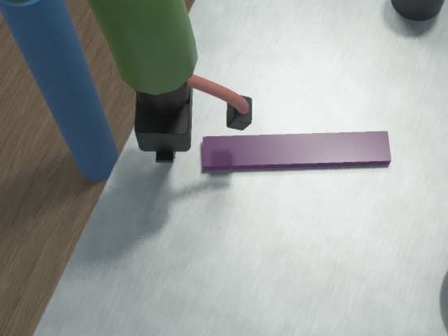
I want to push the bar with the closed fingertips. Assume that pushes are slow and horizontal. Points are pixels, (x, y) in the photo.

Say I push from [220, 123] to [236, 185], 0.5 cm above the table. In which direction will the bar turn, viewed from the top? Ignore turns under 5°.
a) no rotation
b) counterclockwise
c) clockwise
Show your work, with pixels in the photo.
In the photo, it goes mostly down.
The center of mass is at [296, 150].
The push's line passes left of the center of mass.
Pushing down, left of the center of mass, turns it counterclockwise.
Answer: b
